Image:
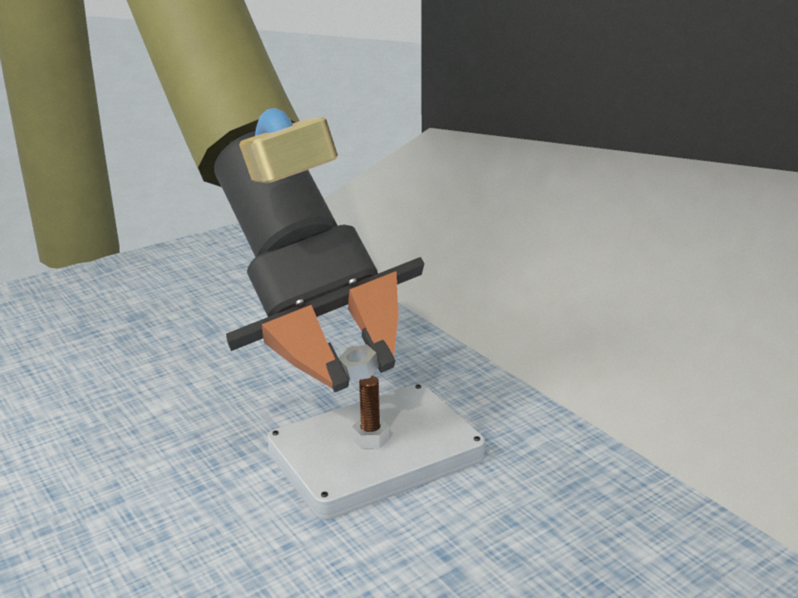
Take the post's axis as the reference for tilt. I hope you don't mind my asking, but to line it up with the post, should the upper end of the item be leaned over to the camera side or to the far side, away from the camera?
Far side

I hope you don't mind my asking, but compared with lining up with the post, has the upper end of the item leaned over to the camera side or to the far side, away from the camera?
Camera side

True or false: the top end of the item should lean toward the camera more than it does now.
False

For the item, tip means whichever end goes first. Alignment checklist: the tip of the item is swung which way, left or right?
right

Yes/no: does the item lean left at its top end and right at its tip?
yes

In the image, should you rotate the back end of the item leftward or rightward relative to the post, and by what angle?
Rightward, 10°

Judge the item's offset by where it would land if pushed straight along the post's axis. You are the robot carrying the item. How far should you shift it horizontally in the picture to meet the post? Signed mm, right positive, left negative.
+4.6 mm

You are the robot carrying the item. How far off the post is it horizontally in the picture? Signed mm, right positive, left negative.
-4.6 mm

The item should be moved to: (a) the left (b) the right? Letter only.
b
